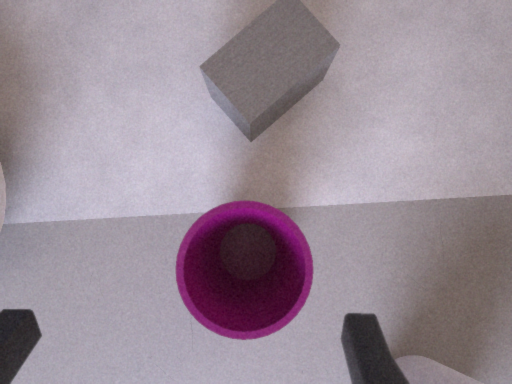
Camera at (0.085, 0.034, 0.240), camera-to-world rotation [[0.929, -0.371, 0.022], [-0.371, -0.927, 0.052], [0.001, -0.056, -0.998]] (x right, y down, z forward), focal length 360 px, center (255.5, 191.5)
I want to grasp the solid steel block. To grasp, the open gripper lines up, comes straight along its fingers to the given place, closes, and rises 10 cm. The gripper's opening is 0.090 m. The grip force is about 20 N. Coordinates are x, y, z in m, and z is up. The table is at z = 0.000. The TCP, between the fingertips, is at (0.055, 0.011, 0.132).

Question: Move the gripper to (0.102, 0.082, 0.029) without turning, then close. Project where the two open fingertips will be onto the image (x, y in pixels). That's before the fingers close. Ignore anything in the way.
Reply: (176, 126) and (327, 128)

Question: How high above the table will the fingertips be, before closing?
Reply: 0.029 m

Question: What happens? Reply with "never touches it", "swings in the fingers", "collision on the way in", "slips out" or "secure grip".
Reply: slips out

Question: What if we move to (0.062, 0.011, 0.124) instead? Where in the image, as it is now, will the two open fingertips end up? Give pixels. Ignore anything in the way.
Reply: (73, 307) and (355, 310)

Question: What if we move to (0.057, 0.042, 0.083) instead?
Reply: (85, 218) and (291, 221)

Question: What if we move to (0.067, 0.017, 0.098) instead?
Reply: (113, 269) and (343, 272)

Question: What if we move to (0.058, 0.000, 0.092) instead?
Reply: (114, 313) and (335, 316)
